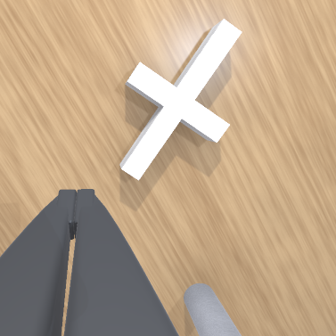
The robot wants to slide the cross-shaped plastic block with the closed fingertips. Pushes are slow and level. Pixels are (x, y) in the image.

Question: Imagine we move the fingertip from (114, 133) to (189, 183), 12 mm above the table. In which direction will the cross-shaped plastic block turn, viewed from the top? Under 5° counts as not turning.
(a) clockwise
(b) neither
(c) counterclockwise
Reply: c
